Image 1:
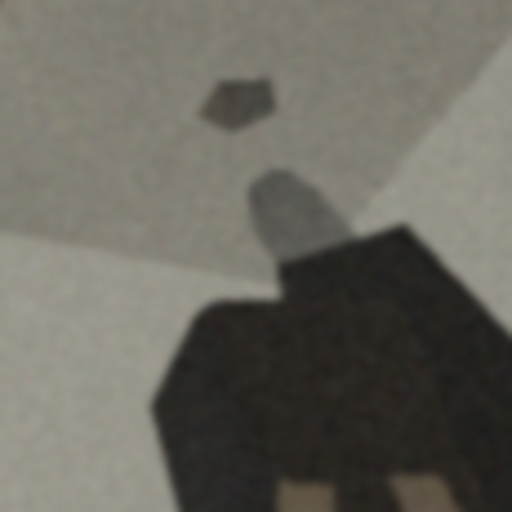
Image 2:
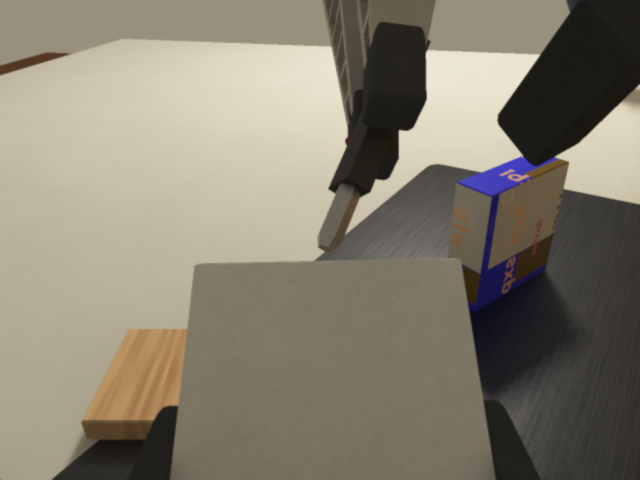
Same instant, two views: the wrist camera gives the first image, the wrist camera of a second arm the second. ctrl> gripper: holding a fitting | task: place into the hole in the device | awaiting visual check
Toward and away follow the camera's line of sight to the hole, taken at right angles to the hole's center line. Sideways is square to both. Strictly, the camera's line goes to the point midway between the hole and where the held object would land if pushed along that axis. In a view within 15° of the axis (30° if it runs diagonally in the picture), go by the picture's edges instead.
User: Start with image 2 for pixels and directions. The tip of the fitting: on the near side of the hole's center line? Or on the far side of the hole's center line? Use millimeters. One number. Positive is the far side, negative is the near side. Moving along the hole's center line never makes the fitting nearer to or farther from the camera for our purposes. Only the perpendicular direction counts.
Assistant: -0.6
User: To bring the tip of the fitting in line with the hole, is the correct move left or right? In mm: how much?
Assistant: Left, 1.3 mm
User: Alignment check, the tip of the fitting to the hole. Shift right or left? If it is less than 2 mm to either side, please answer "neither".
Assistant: neither
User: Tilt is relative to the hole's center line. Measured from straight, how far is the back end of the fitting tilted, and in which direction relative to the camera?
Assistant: 6°, toward the camera
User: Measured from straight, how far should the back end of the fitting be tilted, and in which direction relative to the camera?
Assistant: 6°, away from the camera
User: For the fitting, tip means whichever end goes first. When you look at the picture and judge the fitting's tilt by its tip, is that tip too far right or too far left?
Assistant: The tip is too far left.
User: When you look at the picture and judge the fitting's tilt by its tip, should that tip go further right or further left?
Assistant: The tip should go further right.
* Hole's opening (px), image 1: (238, 104)
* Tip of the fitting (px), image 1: (268, 187)
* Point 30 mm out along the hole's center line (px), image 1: (281, 449)
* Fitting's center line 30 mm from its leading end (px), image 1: (478, 440)
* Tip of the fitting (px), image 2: (324, 248)
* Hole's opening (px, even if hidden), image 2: (317, 297)
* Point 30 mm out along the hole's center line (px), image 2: (316, 158)
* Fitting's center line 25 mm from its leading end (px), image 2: (370, 139)
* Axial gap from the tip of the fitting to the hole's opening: 9.2 mm
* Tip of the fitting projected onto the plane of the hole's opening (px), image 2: (325, 295)
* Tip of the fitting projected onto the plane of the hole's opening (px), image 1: (255, 92)
